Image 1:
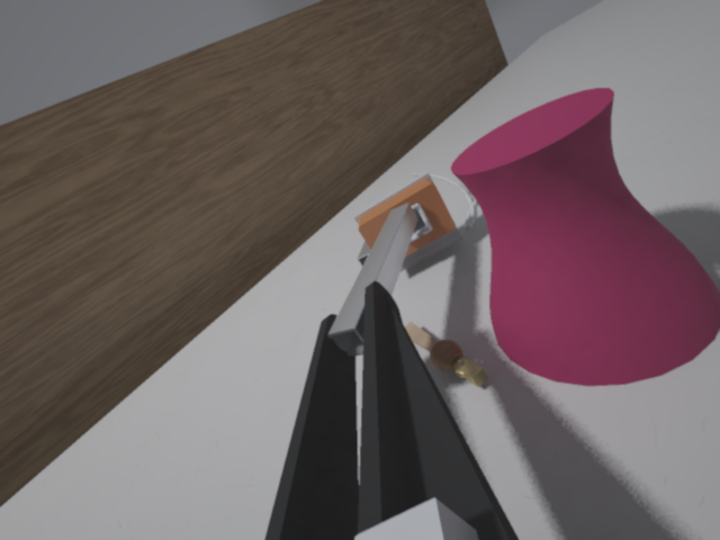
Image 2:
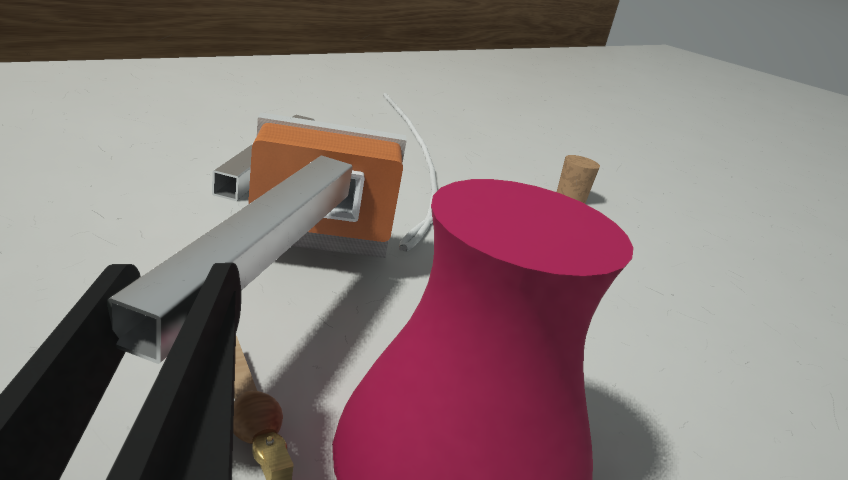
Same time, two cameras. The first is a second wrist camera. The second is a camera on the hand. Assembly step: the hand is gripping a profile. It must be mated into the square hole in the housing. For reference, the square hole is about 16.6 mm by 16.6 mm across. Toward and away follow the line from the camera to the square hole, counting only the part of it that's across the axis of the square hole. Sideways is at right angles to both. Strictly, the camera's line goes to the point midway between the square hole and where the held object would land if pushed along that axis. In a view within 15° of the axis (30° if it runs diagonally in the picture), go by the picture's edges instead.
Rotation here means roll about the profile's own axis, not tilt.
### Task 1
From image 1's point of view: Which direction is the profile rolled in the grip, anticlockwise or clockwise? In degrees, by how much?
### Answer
11 degrees clockwise
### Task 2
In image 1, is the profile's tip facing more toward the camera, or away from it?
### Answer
away
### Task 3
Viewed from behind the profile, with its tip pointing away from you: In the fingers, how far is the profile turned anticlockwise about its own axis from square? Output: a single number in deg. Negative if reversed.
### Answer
-11
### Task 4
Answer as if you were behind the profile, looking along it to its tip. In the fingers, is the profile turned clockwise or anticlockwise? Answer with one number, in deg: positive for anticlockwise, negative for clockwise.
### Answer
-11
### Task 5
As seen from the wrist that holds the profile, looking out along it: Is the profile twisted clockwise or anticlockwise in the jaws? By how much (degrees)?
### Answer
11 degrees clockwise
